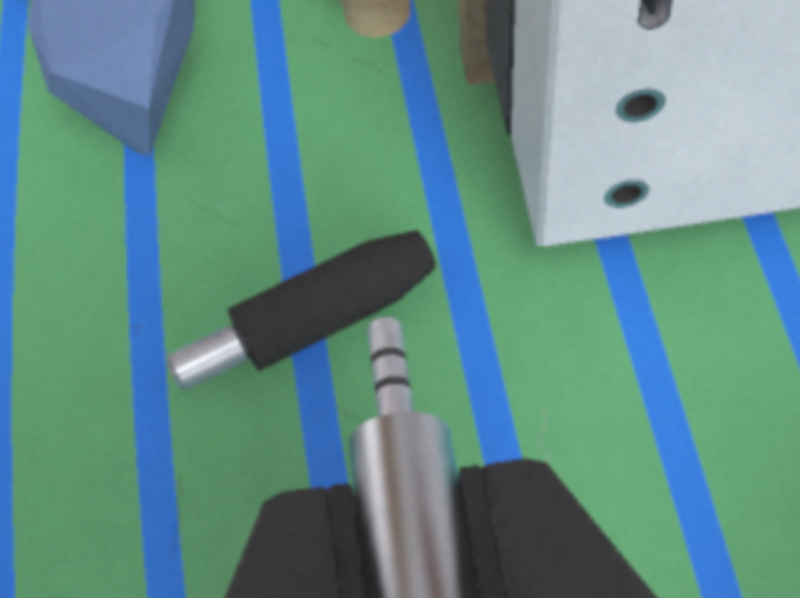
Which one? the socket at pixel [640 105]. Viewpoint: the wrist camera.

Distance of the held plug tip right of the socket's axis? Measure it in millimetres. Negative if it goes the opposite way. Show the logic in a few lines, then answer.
Tip at (383, 324), socket at (640, 105)
Gap along the axis ≈ 25.8 mm
Pushed straight in, it lands at (357, 129)
Its miss has a component of 282.4 px left
Scale that way ≈ 8.6 px/mm
Offset = 282.4 / 8.6 = 32.8 mm
Answer: -32.8
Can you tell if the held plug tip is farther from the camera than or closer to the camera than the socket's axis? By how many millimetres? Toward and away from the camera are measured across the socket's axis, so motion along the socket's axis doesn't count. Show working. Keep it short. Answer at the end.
Tip at (383, 324), socket at (640, 105)
Gap along the axis ≈ 25.8 mm
Pushed straight in, it lands at (357, 129)
Its miss has a component of 39.3 px closer to the camera
Scale that way ≈ 5.35 px/mm
Offset = 39.3 / 5.35 = 7.3 mm
Answer: 7.3 mm closer
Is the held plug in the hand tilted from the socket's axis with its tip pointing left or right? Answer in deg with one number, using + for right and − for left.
-1
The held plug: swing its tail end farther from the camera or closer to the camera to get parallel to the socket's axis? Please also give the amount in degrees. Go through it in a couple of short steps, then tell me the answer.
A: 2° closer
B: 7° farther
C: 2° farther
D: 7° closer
If it were straight, the held plug would be seen about 60° from end-on
It's seen about 53° from end-on
Its tail end leans 60 - 53 = 7° closer to the camera, so its tip points farther from the camera
Answer: B
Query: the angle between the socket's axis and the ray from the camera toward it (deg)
53
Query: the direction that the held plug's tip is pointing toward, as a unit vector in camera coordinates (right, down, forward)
[-0.15, -0.68, 0.72]
